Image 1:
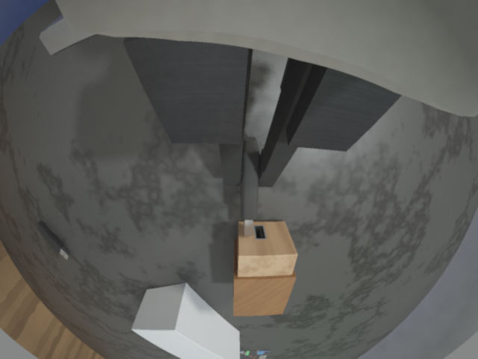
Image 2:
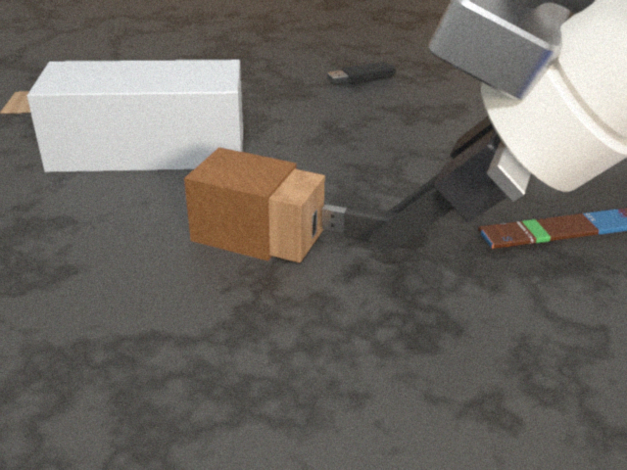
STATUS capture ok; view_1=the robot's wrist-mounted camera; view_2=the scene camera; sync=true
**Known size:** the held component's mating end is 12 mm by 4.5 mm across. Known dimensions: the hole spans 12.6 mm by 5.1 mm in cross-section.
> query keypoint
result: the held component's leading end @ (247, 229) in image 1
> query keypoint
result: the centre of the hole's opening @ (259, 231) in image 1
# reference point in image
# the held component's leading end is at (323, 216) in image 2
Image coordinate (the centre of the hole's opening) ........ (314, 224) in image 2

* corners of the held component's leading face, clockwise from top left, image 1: (243, 223), (251, 223), (252, 236), (244, 236)
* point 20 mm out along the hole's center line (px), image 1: (262, 201)
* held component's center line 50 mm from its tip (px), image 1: (250, 141)
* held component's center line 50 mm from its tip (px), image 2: (423, 235)
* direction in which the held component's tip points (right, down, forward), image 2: [-0.94, -0.18, 0.30]
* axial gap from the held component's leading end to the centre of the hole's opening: 1.8 mm
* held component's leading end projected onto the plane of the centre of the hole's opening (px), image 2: (319, 215)
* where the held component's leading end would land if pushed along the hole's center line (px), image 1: (247, 232)
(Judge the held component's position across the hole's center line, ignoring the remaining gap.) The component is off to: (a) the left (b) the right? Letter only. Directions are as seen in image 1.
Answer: a
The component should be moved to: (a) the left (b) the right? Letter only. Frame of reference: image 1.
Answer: b
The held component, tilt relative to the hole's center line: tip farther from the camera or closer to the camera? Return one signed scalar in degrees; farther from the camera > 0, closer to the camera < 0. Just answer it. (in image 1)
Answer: 2
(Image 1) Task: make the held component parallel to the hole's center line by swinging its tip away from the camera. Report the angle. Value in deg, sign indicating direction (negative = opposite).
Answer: -2
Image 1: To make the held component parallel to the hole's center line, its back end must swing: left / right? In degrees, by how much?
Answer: right, 1 degree
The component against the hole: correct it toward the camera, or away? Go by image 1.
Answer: away
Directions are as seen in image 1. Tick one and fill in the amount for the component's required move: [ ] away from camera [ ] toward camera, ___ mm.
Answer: Away from camera, 1.4 mm
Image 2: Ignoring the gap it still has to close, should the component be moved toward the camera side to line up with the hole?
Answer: Yes
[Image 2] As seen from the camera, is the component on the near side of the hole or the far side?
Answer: far
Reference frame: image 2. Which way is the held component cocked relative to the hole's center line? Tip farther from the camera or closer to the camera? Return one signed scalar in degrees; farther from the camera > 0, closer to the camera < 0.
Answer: 0
